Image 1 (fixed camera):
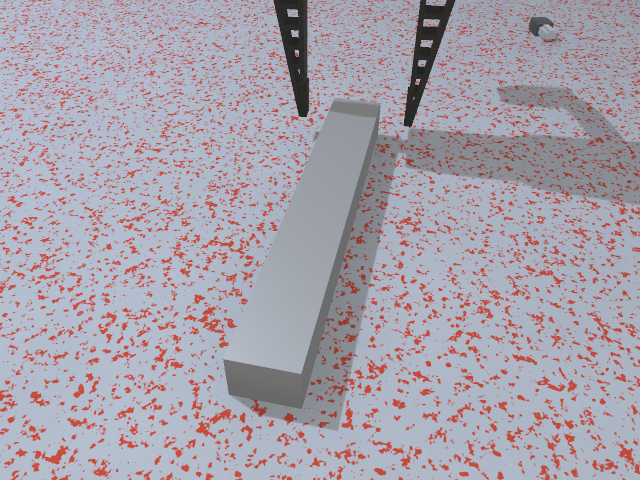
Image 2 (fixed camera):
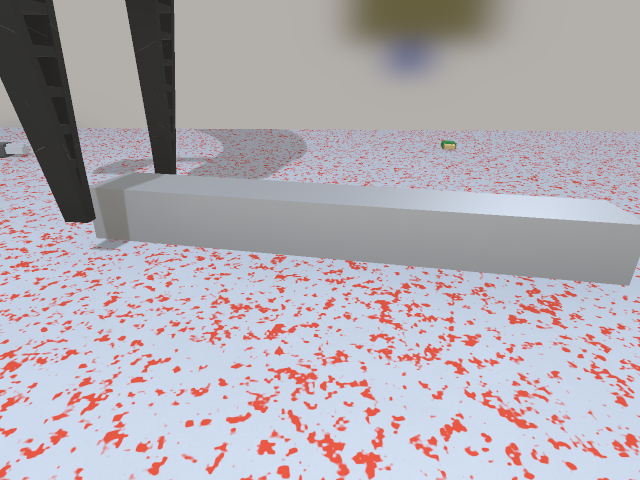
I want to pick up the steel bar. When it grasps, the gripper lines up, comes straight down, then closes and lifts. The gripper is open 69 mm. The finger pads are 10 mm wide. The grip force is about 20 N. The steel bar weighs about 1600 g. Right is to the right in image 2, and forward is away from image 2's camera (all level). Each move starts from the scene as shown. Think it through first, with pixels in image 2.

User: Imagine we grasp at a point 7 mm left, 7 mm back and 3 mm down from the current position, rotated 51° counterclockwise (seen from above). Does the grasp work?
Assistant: Open fingertips: (91, 191) and (138, 223)
Their height above the table: 14 mm
Way in: clear.
The fingers overlap it by 12 mm from their tips.
They meet a corner or a slope.
That's too steep for friction to hold.
Answer: No.

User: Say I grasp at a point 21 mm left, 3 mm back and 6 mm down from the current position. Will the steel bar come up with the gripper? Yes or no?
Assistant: Open fingertips: (36, 233) and (128, 191)
Their height above the table: 11 mm
Way in: clear.
Between the pads: nothing. They close 4 mm to the side of it.
Answer: No
